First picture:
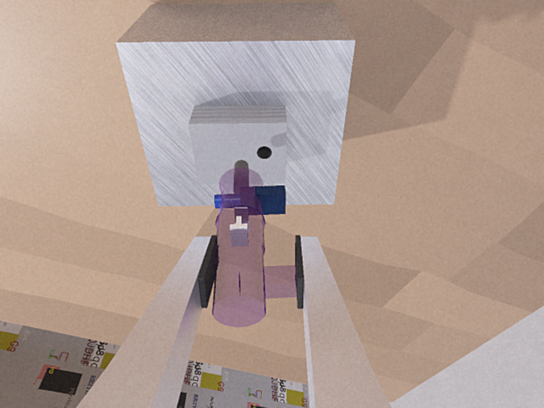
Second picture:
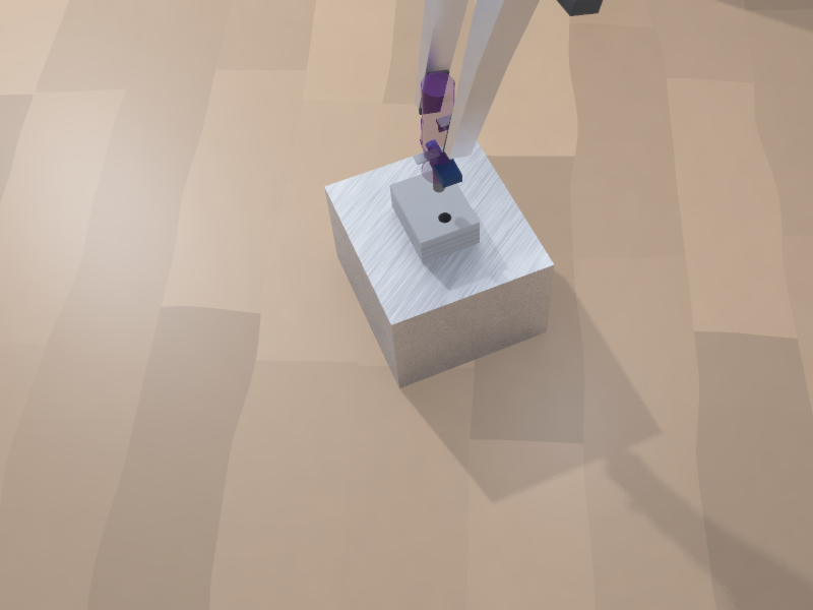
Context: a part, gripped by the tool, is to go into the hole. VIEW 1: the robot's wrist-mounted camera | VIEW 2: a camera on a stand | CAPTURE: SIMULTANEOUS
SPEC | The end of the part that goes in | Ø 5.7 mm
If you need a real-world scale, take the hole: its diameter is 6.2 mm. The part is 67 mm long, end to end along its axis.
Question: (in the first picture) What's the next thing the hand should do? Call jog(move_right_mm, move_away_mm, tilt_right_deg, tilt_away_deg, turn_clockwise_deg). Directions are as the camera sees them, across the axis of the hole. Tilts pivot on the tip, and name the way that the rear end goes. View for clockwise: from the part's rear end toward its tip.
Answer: jog(9.0, 0.6, -2, 0, 0)
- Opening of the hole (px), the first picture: (264, 152)
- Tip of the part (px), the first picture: (241, 165)
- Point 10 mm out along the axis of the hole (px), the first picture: (264, 166)
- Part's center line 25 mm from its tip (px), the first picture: (240, 206)
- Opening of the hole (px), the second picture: (444, 217)
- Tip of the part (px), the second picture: (439, 188)
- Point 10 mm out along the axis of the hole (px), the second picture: (444, 203)
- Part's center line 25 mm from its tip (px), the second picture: (438, 152)
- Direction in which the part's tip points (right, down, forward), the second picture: [0.04, 0.53, 0.85]
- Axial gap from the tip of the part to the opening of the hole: 0.0112 m
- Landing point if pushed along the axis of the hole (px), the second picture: (439, 203)
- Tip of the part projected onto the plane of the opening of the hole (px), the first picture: (242, 150)
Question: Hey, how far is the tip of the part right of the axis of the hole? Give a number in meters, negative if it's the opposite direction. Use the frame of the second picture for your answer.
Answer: -0.0021
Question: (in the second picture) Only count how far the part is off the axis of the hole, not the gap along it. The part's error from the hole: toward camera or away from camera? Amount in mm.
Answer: Away from camera, 8.8 mm.
